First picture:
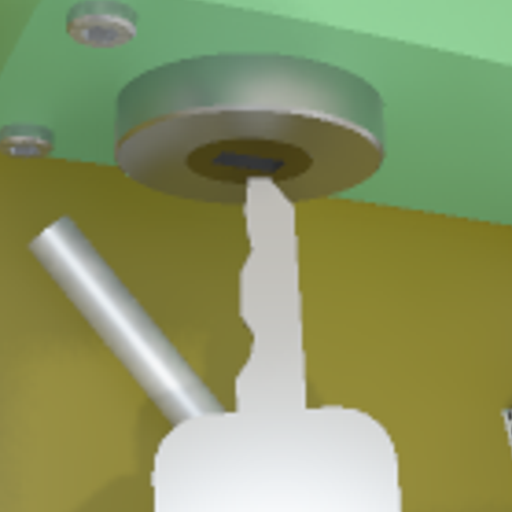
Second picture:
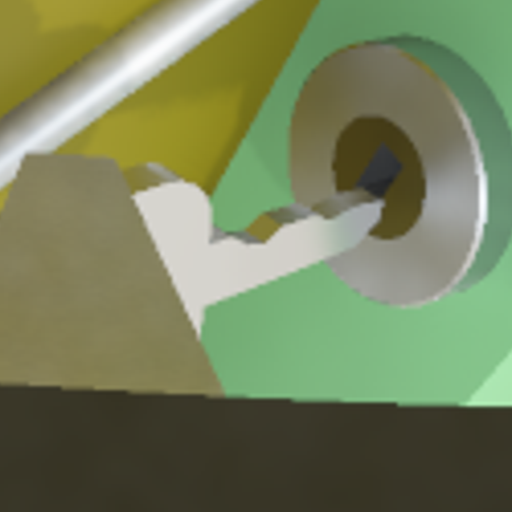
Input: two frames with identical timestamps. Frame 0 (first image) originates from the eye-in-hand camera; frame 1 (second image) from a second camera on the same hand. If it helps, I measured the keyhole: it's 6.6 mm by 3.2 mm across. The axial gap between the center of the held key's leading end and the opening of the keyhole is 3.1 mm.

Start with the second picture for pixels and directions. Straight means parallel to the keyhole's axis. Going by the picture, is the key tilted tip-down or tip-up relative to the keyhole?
tip-up
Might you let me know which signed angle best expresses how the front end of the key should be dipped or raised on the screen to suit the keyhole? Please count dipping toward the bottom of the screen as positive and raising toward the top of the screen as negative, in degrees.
+3°
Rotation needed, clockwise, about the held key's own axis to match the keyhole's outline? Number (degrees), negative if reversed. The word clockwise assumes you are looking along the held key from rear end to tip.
23
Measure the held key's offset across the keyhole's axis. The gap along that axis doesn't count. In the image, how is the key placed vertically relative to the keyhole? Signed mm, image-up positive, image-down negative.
-2.1 mm
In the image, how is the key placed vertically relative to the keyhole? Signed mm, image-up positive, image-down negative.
-2.1 mm
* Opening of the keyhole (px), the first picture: (249, 161)
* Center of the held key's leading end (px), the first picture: (258, 183)
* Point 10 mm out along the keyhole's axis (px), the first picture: (248, 262)
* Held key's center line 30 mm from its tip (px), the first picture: (277, 506)
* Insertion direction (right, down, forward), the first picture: [0.00, -0.98, 0.18]
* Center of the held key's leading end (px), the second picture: (371, 203)
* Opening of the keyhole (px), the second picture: (378, 177)
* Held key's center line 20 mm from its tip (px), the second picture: (207, 264)
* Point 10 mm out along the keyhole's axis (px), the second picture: (302, 198)
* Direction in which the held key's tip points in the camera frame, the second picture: [0.82, -0.23, 0.53]
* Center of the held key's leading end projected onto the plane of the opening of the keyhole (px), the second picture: (393, 196)
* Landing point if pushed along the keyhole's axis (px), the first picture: (259, 153)
